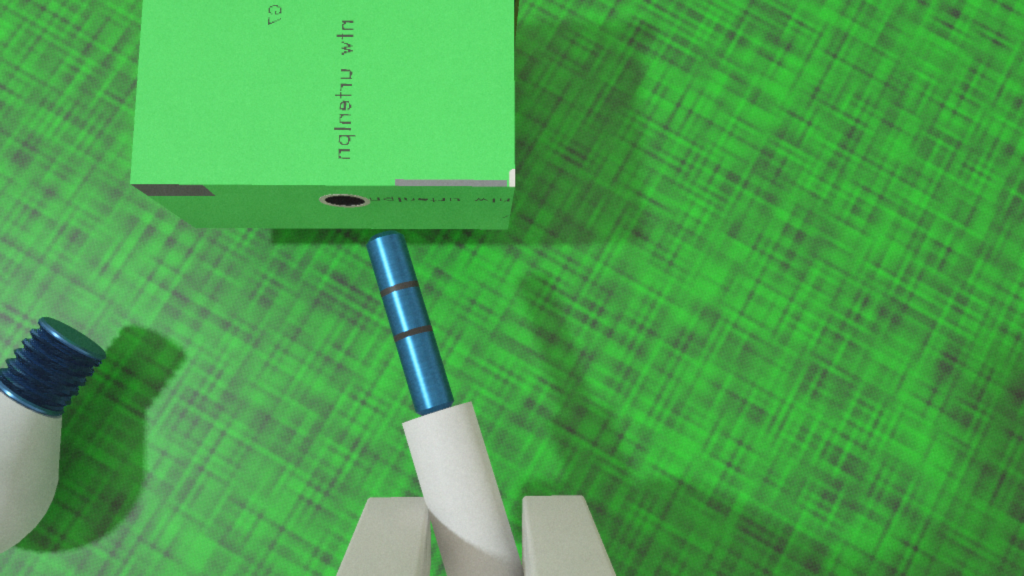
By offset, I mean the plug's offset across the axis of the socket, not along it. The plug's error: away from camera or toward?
Toward the camera.

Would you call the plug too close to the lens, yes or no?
Yes

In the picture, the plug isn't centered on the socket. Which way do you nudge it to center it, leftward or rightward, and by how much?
Leftward, 6.4 mm

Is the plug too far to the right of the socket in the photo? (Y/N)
Y

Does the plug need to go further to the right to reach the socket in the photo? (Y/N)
N

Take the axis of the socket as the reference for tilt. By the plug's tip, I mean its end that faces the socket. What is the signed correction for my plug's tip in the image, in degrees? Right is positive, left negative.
17°

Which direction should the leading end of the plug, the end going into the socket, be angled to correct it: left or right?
right
